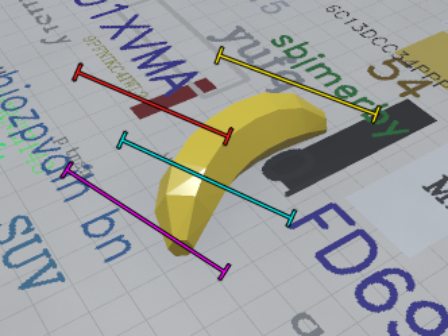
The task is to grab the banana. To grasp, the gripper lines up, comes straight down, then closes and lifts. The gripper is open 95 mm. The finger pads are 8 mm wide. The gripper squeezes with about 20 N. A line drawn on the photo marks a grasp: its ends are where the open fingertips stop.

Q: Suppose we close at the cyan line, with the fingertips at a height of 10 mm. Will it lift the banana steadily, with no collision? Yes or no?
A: Yes
